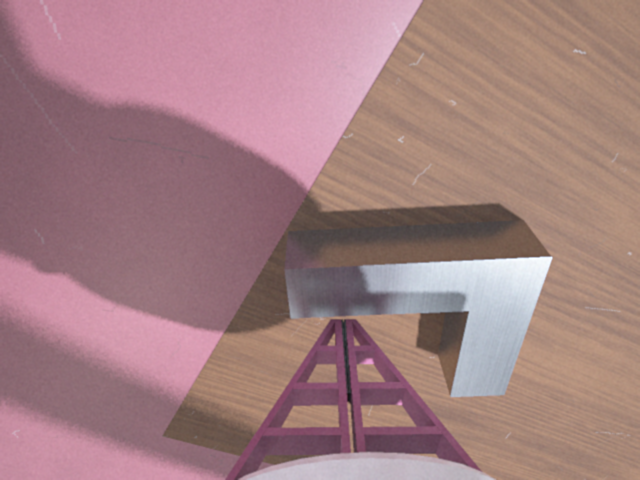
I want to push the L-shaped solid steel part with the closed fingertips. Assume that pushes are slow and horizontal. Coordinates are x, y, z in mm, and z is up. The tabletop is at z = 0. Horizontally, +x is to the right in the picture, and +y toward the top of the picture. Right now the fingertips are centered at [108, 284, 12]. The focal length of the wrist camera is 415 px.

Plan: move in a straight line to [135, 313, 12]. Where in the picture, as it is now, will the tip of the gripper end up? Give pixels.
[424, 265]

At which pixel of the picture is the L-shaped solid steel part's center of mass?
[437, 295]

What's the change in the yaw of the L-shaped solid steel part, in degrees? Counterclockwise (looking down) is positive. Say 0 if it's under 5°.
-21

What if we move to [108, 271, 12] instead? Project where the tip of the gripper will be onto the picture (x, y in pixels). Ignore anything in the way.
[341, 348]

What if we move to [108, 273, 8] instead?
[339, 336]
